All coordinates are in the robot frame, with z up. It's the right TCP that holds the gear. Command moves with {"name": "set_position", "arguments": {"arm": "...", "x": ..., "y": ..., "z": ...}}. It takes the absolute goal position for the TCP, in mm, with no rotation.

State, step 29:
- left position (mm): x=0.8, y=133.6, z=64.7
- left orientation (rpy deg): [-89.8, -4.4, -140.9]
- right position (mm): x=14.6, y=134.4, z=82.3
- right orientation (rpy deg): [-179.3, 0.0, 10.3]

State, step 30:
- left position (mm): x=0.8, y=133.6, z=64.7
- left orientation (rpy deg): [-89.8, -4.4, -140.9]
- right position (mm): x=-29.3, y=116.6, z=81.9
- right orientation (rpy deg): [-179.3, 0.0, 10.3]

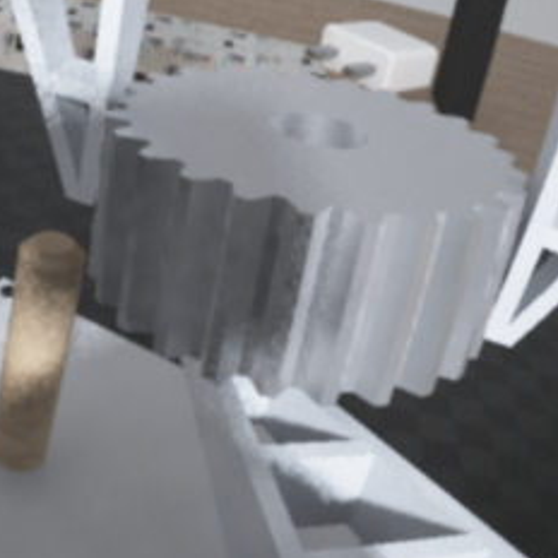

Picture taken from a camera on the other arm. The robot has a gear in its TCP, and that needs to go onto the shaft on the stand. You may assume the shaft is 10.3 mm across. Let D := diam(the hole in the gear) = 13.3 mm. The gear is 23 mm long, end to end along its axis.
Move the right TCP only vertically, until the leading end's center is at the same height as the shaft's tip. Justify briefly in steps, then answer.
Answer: Now at x=-29.3, y=116.6, z=81.9
Move by x=0.0, y=0.0, z=-6.0
x: -29.3 + 0.0 = -29.3
y: 116.6 + 0.0 = 116.6
z: 81.9 - 6.0 = 75.9
So: {"name": "set_position", "arguments": {"arm": "right", "x": -29.3, "y": 116.6, "z": 75.9}}
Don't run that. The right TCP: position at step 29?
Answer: x=14.6, y=134.4, z=82.3
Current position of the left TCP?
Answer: x=0.8, y=133.6, z=64.7
